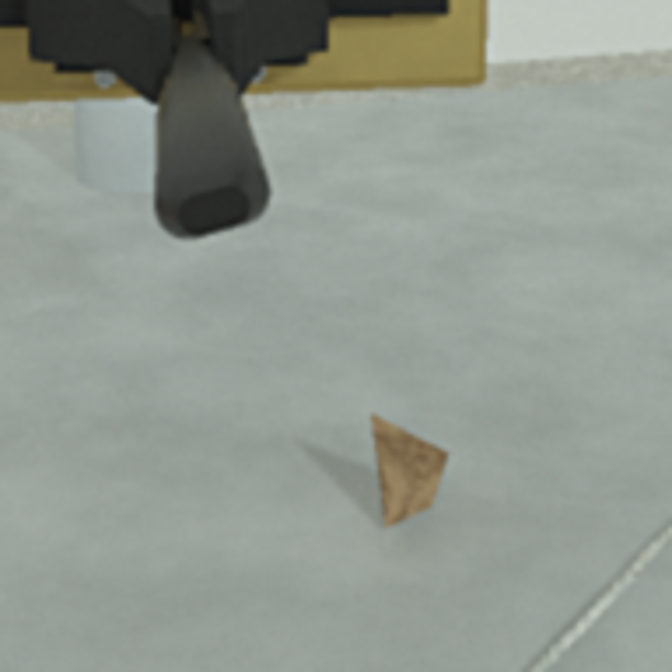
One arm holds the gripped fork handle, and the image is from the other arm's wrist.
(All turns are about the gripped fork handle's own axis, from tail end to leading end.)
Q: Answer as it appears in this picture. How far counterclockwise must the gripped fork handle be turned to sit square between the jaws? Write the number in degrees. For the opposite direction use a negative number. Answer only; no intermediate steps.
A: -14
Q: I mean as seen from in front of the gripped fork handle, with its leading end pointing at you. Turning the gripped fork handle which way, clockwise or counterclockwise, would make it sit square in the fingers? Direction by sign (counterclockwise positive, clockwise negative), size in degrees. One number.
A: -14
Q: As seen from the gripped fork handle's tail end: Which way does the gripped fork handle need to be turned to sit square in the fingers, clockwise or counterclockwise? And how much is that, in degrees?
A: 14° counterclockwise
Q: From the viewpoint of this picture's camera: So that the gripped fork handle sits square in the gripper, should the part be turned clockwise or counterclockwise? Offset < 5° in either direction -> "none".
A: Clockwise
